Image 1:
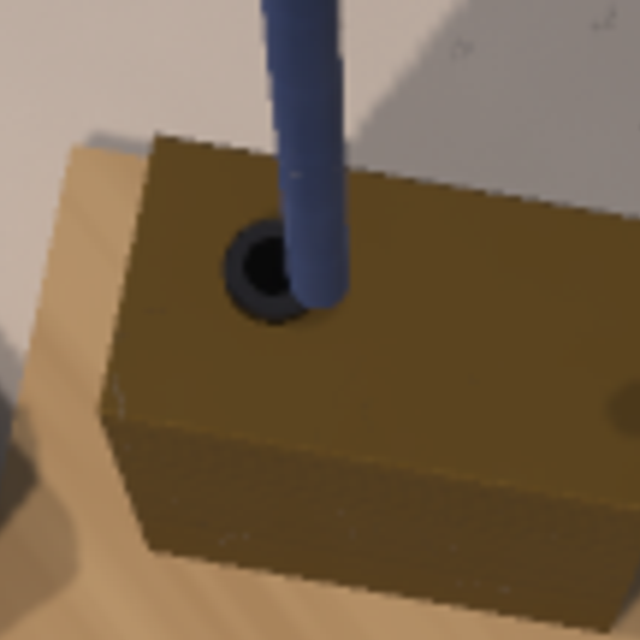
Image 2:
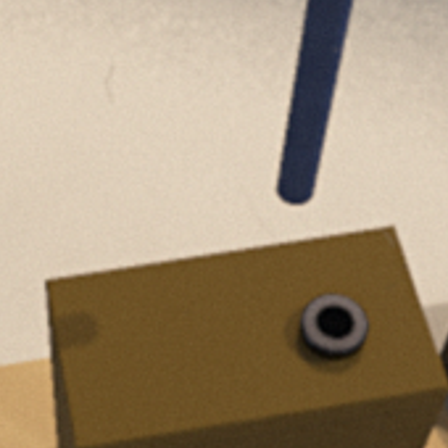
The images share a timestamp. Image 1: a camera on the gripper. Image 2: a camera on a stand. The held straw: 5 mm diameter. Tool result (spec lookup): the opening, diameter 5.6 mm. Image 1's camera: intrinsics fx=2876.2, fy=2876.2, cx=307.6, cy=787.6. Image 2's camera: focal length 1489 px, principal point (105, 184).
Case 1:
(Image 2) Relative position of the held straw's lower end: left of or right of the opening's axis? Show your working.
Bottom at (295, 189), opening at (335, 322)
Gap along the axis ≈ 23.4 mm
Pushed straight in, it lands at (278, 281)
Its miss has a component of 64.4 px left
Scale that way ≈ 7.18 px/mm
Offset = 64.4 / 7.18 = 9.0 mm
Answer: Left
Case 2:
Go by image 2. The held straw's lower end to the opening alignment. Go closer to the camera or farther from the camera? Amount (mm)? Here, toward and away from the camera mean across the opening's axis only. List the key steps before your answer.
Image 2: bottom at (295, 189), opening at (335, 322)
Image 1: bottom at (319, 280), opening at (273, 266)
Let g be the gap along the axis, d the offset away from image 2's camera, and s the offset to the right in image 2
s ≈ -9.0 mm
In image 2 it looks 15.1 mm out along the axis: 0.5 g + 0.87 d + 0.04 s = 15.1
In image 1 it looks -1.6 mm out along the axis: 0.31 g - 0.7 d + 0.64 s = -1.6
Solving: g = 23.3 mm, d = 4.4 mm
Answer: Closer, 4.4 mm
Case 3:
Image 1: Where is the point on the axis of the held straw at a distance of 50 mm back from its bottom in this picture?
(303, 44)
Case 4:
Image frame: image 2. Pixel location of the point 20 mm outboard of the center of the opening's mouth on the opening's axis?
(354, 247)
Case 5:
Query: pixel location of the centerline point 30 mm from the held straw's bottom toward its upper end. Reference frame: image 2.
(322, 41)
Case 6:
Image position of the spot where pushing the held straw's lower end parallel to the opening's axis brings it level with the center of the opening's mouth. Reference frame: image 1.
(325, 359)
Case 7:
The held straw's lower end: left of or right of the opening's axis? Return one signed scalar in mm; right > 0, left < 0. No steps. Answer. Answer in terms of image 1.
3.9
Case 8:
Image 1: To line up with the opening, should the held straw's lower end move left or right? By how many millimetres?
Left, 3.9 mm
